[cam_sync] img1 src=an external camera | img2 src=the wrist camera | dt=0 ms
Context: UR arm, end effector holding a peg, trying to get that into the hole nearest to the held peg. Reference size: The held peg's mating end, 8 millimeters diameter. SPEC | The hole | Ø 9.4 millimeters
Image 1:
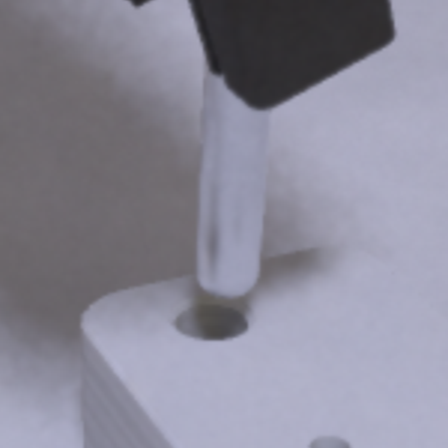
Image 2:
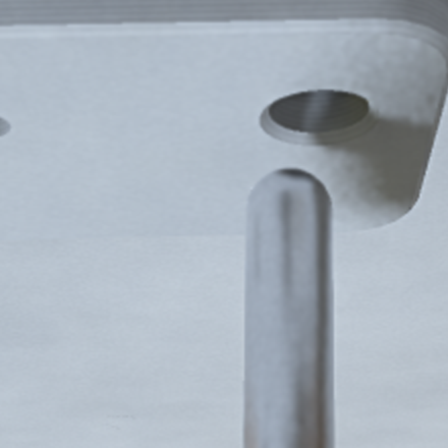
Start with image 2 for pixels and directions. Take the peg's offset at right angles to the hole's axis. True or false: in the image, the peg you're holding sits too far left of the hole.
True

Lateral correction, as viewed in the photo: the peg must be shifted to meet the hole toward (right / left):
Right

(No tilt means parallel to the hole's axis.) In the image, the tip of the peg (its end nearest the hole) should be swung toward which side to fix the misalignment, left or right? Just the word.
left

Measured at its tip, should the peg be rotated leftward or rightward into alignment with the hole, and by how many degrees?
Leftward, 2°

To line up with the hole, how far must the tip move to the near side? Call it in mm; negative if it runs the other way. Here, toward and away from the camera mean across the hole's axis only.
0
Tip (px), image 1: (225, 293)
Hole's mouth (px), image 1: (211, 317)
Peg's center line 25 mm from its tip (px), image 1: (236, 113)
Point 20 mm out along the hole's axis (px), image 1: (216, 178)
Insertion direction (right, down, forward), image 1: [0.00, 0.84, 0.55]
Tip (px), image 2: (289, 172)
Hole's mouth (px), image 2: (319, 118)
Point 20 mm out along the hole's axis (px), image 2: (328, 321)
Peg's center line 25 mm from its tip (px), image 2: (289, 433)
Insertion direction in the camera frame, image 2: [-0.04, -0.97, 0.26]
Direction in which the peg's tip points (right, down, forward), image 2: [0.00, -0.97, 0.26]
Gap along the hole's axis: 5 mm
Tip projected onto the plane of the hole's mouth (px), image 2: (287, 121)
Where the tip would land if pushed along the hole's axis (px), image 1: (224, 328)
